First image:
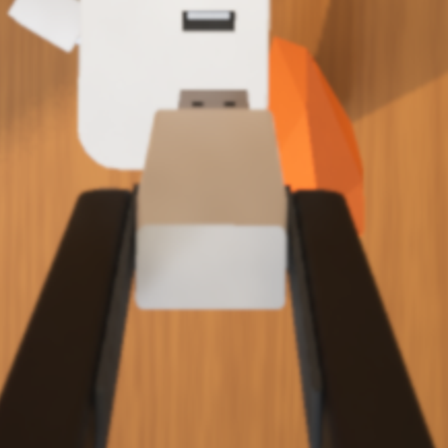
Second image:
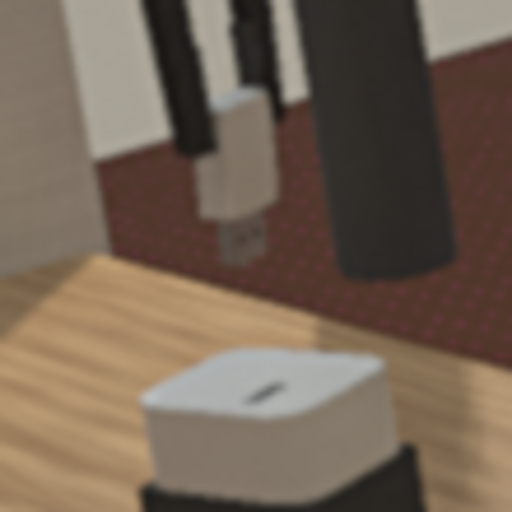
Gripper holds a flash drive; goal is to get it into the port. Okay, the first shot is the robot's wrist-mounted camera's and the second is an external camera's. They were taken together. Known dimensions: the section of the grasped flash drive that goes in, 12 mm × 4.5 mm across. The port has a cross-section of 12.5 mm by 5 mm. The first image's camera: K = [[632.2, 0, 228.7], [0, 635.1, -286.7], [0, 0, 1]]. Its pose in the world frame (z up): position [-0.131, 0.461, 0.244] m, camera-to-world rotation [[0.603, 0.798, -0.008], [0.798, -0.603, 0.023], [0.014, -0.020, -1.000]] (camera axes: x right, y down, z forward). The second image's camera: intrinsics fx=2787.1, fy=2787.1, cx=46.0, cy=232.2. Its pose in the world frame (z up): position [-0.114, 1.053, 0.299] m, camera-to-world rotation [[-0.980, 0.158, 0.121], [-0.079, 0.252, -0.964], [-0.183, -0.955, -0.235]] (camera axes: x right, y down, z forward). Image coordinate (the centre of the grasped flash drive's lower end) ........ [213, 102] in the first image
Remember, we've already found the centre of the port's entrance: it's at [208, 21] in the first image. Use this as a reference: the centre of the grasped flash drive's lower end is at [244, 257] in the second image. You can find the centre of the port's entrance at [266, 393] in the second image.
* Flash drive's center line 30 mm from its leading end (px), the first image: [211, 216]
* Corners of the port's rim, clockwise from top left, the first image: [181, 9], [236, 10], [235, 32], [181, 31]
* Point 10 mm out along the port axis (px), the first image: [207, 42]
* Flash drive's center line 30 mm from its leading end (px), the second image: [233, 134]
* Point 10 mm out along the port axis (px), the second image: [259, 353]
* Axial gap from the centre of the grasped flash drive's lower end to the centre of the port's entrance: 34.7 mm
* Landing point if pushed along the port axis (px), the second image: [268, 396]
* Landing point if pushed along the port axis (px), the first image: [215, 12]
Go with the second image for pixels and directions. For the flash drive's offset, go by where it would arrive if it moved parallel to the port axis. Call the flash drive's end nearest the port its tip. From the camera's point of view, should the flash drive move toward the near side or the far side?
Toward the far side.
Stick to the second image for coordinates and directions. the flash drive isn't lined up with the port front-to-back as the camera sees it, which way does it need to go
back, away from the camera
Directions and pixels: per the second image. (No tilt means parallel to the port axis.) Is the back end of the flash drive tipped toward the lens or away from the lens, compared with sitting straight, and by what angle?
Toward the lens, 4°
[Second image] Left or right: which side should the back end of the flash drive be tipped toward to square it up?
Left
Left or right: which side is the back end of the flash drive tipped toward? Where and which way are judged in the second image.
Right
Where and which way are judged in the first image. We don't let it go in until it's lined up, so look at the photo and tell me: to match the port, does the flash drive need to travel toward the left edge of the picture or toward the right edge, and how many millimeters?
Toward the left edge, 1.5 mm
